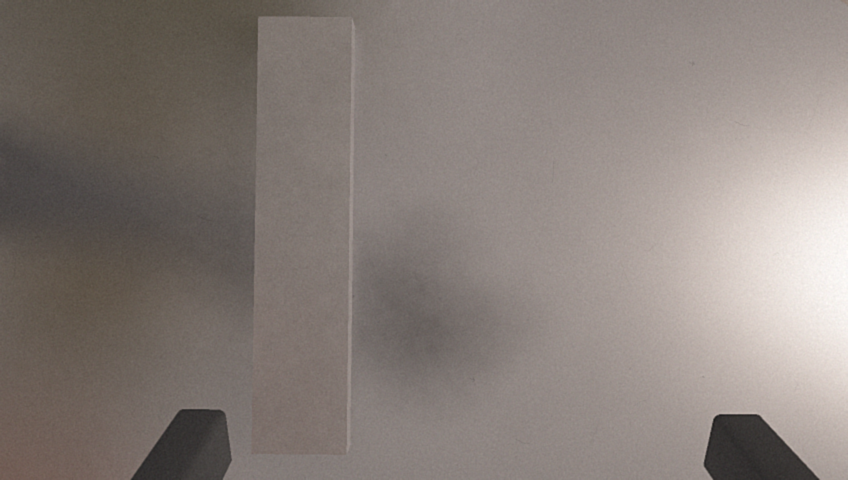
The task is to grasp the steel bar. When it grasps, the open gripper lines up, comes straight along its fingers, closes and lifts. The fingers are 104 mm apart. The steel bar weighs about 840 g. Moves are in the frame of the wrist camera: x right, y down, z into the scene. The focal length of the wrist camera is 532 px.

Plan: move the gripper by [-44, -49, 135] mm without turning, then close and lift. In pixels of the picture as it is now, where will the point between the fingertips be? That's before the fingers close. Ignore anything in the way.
[351, 228]

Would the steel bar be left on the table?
No.
